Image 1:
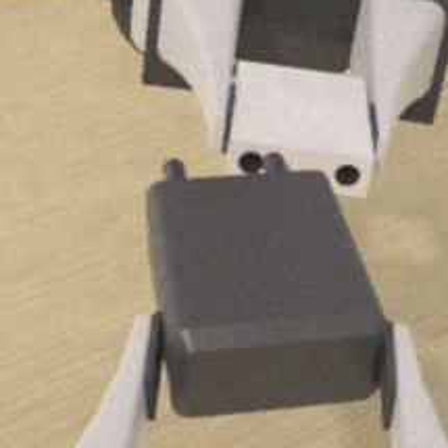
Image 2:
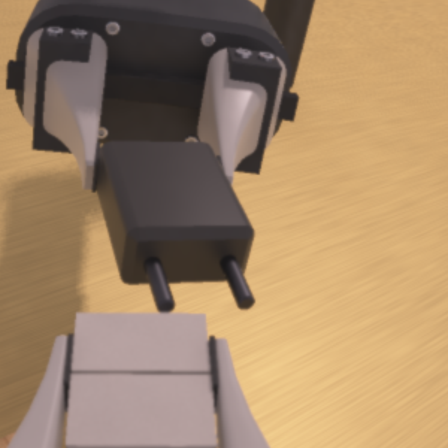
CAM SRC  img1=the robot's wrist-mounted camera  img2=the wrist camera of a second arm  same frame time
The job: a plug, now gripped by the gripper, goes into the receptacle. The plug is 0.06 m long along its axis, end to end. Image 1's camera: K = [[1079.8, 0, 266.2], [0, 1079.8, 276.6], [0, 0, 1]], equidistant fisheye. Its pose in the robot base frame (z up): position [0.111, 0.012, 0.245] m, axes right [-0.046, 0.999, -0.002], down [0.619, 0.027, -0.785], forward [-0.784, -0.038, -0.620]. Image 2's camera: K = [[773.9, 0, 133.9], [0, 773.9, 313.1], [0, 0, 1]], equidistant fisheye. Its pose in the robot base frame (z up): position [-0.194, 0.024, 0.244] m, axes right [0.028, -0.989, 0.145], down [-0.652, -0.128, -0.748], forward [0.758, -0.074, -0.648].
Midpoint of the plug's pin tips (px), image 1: (223, 163)
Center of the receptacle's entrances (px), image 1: (299, 169)
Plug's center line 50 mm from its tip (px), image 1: (269, 332)
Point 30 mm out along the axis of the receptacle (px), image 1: (300, 257)
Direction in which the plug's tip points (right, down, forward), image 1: [-0.17, -0.60, 0.78]
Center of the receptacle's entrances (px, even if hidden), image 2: (140, 328)
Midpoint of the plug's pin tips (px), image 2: (207, 306)
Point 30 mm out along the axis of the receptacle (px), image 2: (140, 244)
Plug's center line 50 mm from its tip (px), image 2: (160, 183)
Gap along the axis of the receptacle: 5.1 mm
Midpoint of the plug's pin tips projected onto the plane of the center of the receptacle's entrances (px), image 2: (208, 321)
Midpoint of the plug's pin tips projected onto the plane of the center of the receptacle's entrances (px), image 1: (224, 150)
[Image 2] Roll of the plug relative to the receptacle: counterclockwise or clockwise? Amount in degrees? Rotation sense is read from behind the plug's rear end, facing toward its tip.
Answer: Counterclockwise, 6°
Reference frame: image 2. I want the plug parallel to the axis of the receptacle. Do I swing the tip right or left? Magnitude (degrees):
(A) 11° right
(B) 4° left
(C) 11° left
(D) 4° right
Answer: C
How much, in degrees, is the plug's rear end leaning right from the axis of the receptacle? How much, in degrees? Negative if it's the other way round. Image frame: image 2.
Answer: -11
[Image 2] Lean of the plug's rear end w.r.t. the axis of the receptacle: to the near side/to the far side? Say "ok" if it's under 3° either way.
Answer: ok
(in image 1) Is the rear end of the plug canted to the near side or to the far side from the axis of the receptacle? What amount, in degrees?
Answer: Far side, 1°
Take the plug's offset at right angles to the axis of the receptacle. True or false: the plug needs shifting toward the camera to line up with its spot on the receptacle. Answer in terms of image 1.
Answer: False
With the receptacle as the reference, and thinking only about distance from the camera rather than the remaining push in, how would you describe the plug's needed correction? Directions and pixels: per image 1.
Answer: Further from the camera
